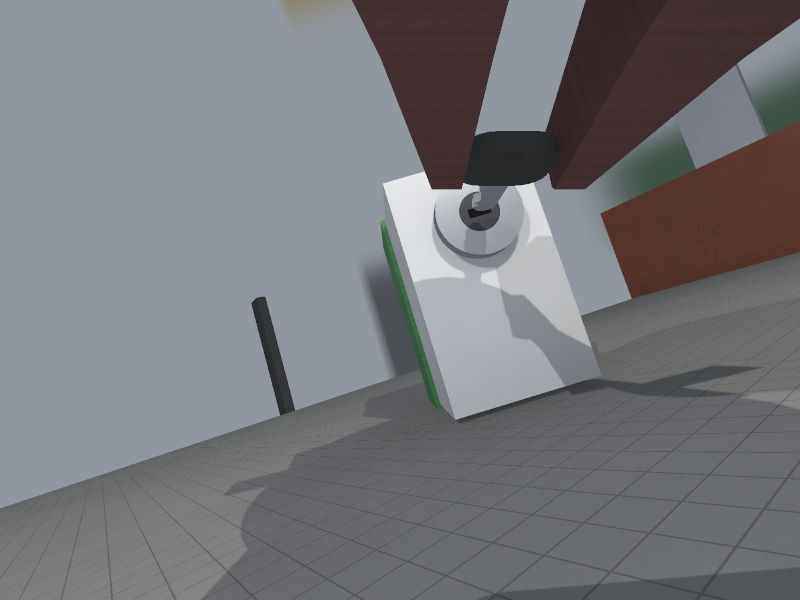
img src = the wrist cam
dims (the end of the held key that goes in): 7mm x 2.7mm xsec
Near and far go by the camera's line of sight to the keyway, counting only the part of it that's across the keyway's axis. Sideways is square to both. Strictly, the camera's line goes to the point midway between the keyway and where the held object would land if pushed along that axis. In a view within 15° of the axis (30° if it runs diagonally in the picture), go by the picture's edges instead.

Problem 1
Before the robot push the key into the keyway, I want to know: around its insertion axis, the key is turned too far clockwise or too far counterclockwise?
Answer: Too far clockwise
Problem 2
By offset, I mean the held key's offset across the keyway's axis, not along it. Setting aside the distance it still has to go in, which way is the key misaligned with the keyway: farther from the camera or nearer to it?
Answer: Nearer
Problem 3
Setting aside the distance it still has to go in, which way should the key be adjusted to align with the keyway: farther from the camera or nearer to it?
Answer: Farther
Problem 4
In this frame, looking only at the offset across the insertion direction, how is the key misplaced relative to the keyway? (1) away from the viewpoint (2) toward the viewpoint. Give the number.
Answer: 2
